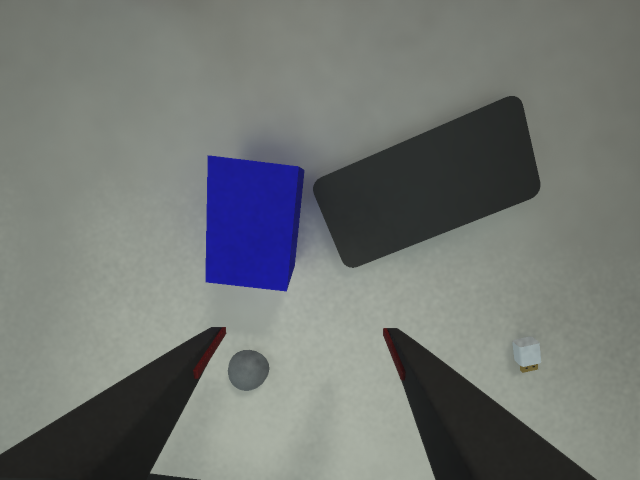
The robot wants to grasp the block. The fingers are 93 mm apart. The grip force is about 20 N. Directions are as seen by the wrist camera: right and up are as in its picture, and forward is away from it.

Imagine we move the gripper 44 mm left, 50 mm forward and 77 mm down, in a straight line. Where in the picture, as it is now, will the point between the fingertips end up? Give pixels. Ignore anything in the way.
(253, 405)

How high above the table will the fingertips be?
41 mm

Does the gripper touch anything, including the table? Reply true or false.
false

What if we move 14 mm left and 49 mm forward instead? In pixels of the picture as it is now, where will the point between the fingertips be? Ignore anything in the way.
(290, 308)

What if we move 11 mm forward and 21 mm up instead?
(305, 291)
